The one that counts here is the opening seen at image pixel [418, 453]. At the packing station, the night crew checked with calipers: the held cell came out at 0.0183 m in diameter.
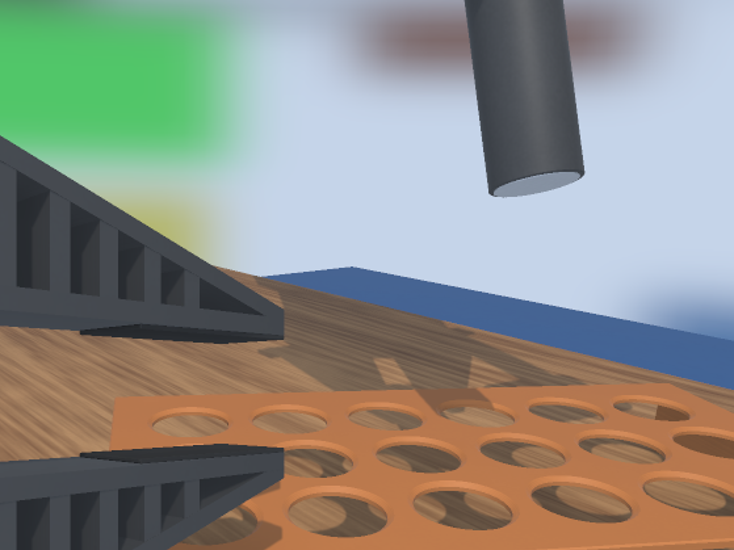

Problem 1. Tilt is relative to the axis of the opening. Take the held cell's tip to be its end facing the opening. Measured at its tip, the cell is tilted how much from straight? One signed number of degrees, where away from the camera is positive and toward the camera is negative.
-15°
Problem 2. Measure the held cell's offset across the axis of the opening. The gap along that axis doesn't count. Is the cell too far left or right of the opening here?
right
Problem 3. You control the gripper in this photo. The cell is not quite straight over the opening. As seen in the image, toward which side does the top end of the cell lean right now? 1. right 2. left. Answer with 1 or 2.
2
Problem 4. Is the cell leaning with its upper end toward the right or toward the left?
Its upper end is leaning toward the left.
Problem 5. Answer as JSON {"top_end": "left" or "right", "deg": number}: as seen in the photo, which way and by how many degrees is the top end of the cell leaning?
{"top_end": "left", "deg": 13}
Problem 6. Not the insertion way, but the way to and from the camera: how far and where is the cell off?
8.5 mm too close to the camera
